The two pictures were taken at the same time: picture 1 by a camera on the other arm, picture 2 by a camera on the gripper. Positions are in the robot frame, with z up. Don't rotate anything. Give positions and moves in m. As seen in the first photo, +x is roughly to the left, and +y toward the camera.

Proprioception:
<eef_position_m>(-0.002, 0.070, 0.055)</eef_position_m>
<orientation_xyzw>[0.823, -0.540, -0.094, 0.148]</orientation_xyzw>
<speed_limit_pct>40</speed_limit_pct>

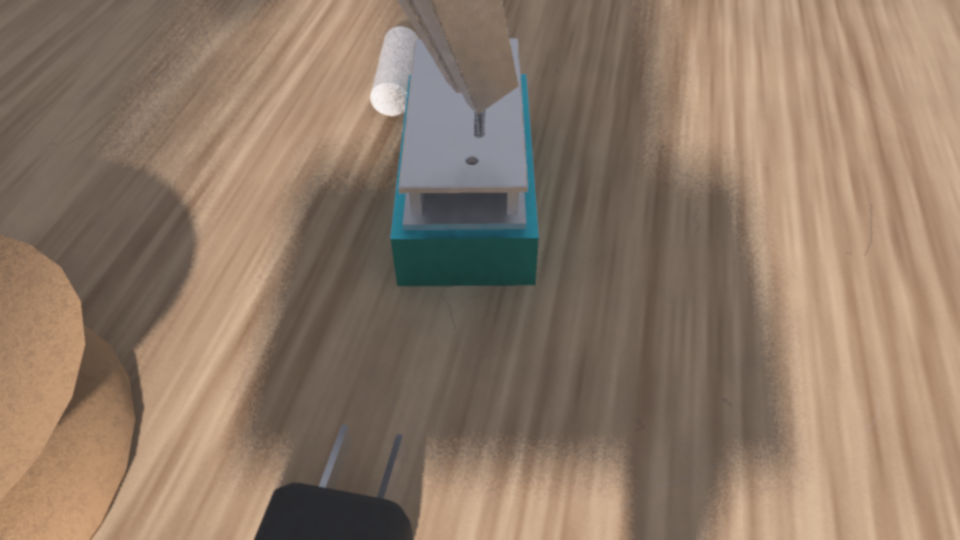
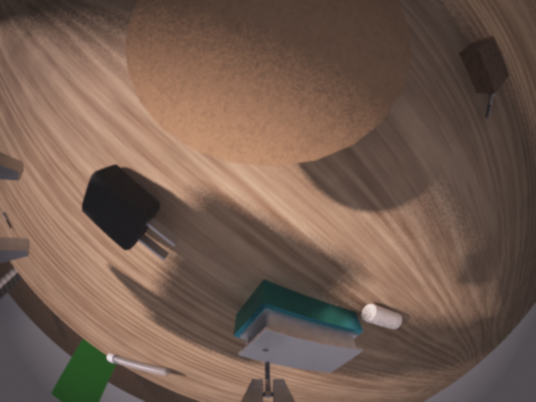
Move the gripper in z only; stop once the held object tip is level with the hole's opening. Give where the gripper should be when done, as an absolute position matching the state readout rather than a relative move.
(-0.002, 0.070, 0.048)
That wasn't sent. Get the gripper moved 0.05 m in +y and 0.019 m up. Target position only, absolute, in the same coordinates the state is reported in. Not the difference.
(-0.002, 0.120, 0.074)
